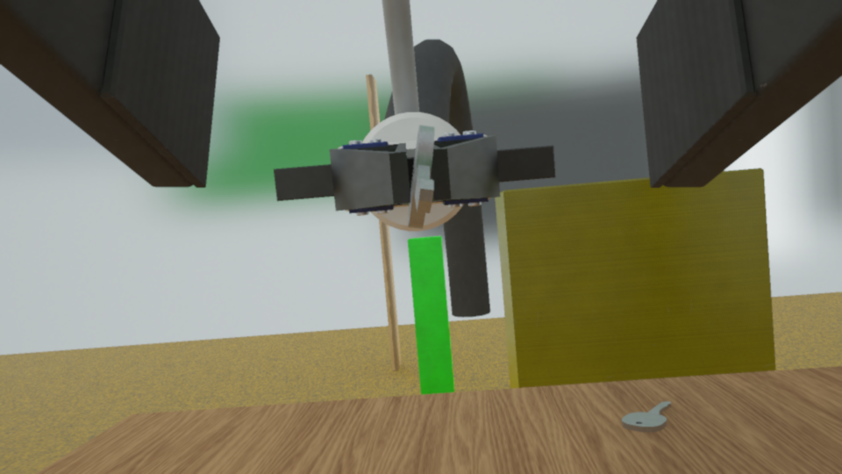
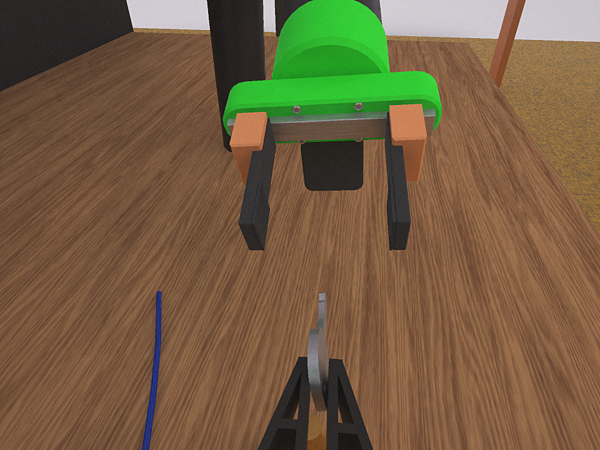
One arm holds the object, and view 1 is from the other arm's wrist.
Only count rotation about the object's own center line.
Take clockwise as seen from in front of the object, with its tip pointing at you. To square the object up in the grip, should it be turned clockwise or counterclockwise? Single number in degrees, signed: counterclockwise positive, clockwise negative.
12
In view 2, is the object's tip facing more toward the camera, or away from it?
away
